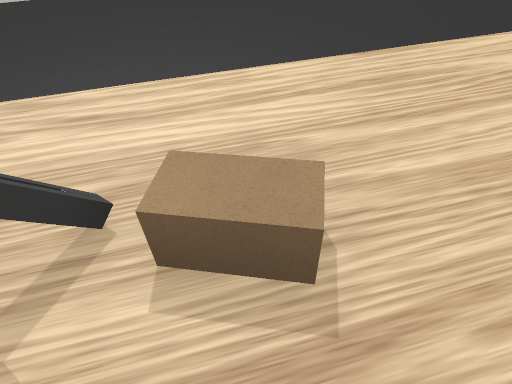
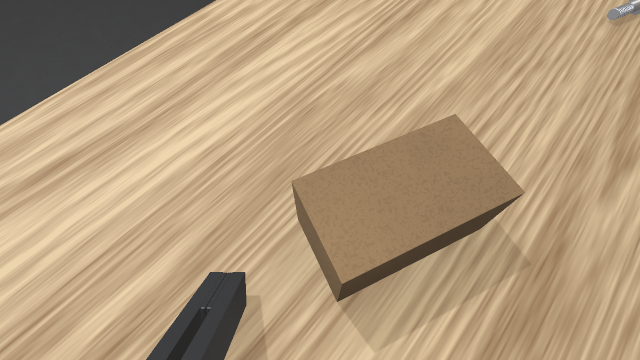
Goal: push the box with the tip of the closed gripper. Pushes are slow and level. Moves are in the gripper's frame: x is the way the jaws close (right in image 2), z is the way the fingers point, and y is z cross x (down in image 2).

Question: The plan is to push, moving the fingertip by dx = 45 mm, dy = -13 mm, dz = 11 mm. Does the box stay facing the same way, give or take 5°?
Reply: Yes

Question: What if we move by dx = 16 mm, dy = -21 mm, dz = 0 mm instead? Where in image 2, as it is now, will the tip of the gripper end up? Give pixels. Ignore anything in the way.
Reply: (265, 241)

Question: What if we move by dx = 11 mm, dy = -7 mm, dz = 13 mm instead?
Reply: (260, 258)

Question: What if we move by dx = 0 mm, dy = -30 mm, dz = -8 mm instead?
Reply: (218, 225)
